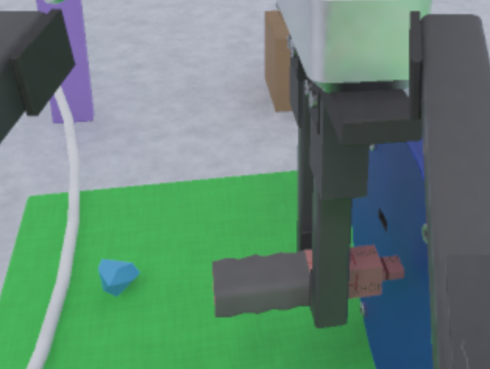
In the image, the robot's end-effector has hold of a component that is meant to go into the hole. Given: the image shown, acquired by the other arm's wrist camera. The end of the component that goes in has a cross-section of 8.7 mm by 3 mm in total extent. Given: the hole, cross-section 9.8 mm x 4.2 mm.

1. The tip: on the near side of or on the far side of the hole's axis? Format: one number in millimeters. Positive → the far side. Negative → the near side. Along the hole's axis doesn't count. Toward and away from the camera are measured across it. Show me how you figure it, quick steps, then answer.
Tip at (400, 266), hole at (382, 219)
Gap along the axis ≈ 3.2 mm
Pushed straight in, it lands at (409, 265)
Its miss has a component of 20.0 px to the near side
Scale that way ≈ 0.8 px/mm
Offset = 20.0 / 0.8 = 25.0 mm
Final answer: -25.0

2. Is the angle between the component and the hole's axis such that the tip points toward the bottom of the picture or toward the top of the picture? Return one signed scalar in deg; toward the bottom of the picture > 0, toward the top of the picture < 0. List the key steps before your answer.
Tip at (400, 266)
50 mm back along its center line: (252, 284)
If it were straight, that would be at (253, 290)
The difference has a component of 6.3 px toward the top of the picture
At about 3.21 px/mm, that's 6.3 / 3.21 = 2.0 mm
Its tail end leans asin(2.0 / 50) = 2° that way, so its tip points toward the bottom of the picture
Final answer: 2

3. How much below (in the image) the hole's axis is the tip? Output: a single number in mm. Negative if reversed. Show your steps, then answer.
Tip at (400, 266), hole at (382, 219)
Gap along the axis ≈ 3.2 mm
Pushed straight in, it lands at (409, 265)
Its miss has a component of 48.9 px toward the bottom of the picture
Scale that way ≈ 2.84 px/mm
Offset = 48.9 / 2.84 = 17.2 mm
Final answer: 17.2
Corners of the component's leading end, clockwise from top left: (397, 256), (404, 270), (403, 277), (397, 263)
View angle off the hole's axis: 74°
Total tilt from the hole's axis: 3°
